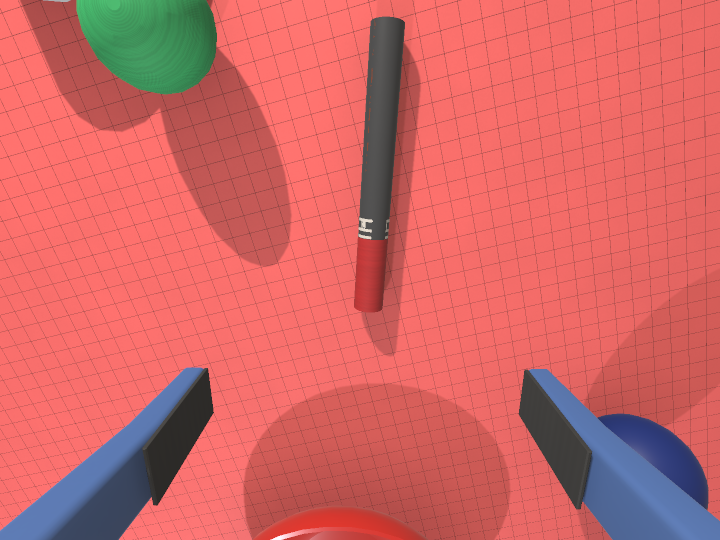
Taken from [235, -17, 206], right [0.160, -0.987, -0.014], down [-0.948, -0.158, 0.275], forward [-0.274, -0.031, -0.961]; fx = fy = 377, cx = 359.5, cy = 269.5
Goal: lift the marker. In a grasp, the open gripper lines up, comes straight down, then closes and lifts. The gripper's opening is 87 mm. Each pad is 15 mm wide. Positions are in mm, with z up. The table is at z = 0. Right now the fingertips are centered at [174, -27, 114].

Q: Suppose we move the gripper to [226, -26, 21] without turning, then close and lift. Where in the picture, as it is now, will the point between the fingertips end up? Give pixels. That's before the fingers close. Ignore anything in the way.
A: [380, 184]

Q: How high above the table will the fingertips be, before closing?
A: 21 mm

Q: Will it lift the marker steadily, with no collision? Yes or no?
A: No

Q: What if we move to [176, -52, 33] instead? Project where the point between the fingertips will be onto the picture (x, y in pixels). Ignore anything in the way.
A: [418, 296]

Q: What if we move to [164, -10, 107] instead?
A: [307, 397]

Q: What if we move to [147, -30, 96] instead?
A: [363, 428]

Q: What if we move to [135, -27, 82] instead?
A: [349, 430]
